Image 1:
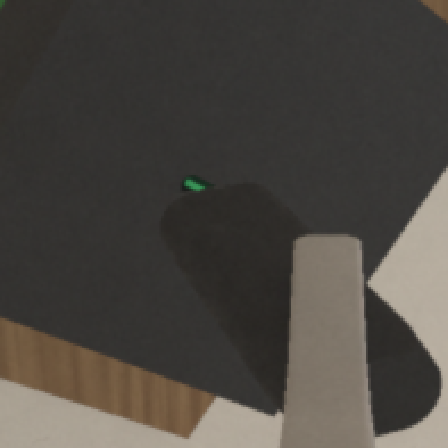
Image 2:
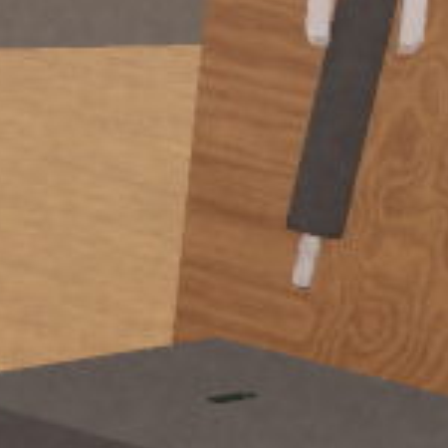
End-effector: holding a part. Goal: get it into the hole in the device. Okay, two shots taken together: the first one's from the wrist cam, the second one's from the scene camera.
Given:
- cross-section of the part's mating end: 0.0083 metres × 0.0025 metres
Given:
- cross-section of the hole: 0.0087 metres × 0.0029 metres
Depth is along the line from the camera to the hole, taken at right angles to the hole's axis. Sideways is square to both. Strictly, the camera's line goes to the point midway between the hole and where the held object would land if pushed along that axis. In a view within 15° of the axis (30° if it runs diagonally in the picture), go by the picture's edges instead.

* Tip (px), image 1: (201, 199)
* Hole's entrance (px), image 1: (209, 195)
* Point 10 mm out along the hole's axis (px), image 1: (241, 230)
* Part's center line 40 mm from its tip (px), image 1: (336, 358)
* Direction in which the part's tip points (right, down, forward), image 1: [-0.36, -0.44, 0.82]
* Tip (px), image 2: (301, 285)
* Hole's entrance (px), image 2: (232, 397)
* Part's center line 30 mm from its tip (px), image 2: (354, 56)
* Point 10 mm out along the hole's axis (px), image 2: (239, 319)
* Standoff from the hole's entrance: 13.9 mm
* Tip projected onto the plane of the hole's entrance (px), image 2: (290, 392)
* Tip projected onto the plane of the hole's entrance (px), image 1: (158, 151)

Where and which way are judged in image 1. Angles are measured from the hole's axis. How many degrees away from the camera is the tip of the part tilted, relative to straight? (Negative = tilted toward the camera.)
9°

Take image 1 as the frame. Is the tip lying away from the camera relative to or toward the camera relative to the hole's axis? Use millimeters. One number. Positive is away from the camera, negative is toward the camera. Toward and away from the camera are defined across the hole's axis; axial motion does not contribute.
-9.4

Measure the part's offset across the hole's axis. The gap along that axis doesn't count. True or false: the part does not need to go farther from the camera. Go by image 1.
False

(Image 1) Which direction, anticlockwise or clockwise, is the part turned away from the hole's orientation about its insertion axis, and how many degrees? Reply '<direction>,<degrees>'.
anticlockwise,39

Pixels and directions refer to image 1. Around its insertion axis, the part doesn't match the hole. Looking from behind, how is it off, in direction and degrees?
Counter-clockwise by 39°

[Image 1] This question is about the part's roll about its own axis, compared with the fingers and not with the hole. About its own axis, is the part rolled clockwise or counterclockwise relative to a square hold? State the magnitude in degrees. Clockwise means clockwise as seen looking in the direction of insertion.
0°

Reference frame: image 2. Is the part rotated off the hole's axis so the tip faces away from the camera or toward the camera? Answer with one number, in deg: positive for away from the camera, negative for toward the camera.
-5

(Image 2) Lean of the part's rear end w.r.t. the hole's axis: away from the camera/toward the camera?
Away
